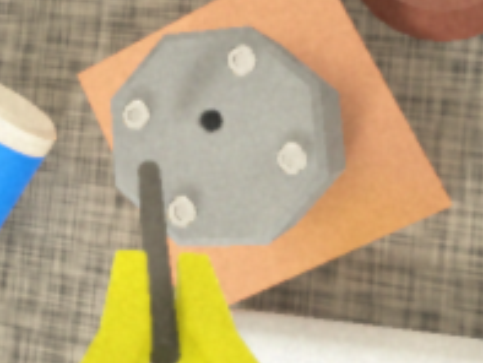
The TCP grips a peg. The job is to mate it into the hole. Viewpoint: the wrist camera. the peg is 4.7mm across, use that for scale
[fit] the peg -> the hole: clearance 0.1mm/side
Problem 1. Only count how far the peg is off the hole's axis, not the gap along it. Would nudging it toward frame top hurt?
No
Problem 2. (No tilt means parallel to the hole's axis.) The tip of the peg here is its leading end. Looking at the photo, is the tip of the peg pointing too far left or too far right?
It's pointing too far left.
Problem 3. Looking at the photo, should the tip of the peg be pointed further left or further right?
It should be pointed further right.
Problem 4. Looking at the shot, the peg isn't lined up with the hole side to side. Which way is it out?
Left
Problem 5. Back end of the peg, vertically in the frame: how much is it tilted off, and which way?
20°, down
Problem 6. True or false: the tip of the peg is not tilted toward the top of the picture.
False
